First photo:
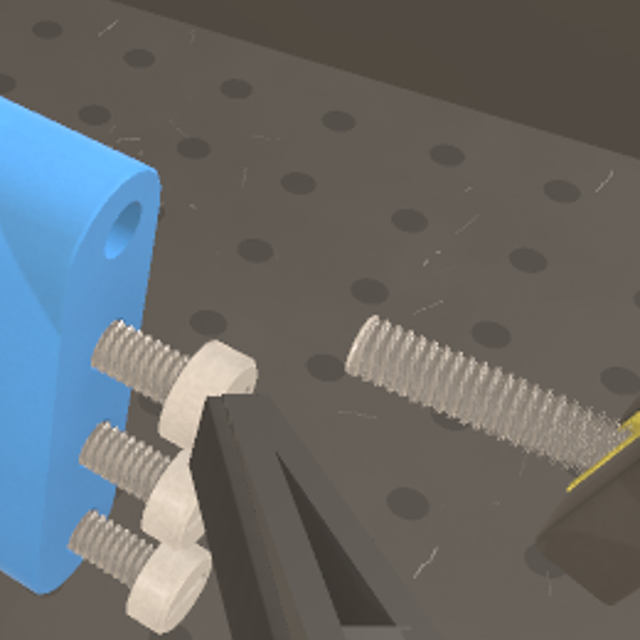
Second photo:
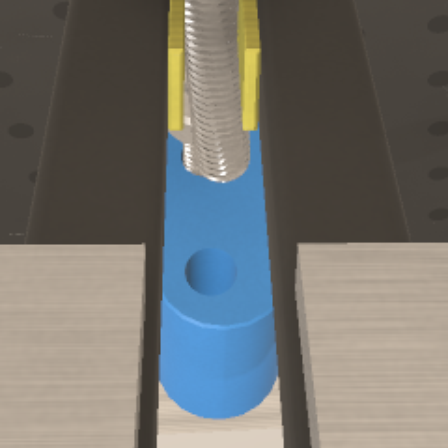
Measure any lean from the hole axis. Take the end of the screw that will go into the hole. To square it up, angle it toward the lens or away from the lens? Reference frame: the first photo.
Away from the lens
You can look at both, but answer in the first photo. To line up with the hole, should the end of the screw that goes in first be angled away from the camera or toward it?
away
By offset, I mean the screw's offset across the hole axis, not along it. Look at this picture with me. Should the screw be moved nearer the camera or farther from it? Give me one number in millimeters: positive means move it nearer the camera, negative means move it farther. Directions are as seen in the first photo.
-1.9 mm
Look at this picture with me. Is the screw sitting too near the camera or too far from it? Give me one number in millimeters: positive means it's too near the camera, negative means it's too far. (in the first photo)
+1.9 mm
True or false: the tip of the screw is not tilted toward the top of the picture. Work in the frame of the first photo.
True
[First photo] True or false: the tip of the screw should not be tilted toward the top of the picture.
False
